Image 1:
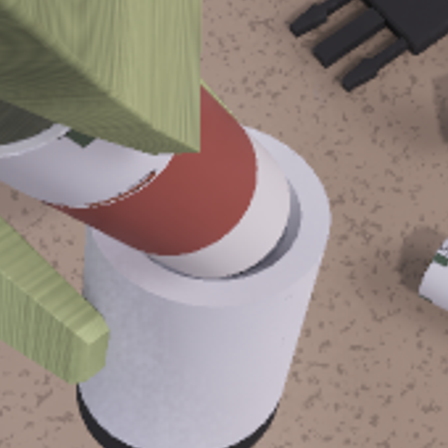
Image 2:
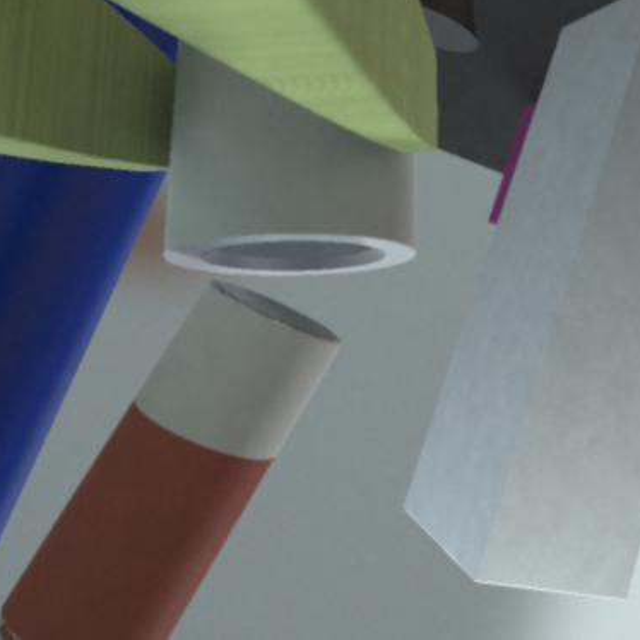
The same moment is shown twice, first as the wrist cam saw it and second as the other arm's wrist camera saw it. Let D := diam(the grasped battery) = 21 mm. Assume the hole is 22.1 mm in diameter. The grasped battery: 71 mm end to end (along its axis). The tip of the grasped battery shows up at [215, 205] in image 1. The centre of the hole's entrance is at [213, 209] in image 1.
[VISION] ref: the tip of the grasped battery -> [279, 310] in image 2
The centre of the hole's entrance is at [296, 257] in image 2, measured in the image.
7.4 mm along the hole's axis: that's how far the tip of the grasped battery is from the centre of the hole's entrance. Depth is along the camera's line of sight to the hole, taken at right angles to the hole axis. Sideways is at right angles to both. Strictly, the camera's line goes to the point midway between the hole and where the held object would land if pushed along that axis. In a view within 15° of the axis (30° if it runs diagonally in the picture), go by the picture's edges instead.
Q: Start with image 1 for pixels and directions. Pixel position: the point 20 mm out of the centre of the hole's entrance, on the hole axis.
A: [228, 124]
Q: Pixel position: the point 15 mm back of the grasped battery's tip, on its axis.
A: [183, 182]
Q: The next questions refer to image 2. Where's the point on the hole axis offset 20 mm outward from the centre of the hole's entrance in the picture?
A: [292, 394]
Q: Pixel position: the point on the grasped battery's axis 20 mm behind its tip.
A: [203, 433]
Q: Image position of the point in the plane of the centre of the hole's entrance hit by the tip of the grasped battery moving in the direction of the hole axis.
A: [280, 262]
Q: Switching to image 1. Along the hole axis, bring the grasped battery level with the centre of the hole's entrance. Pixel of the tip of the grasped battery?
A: [210, 235]
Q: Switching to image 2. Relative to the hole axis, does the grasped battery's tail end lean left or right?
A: left
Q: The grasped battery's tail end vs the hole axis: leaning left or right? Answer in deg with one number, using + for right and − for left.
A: -28
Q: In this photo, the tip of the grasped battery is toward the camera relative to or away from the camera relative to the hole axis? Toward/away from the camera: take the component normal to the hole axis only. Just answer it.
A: away
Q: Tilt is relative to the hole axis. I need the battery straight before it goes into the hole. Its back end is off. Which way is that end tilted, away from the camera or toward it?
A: Away from the camera.
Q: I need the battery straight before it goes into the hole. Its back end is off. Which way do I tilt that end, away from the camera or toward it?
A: Toward the camera.
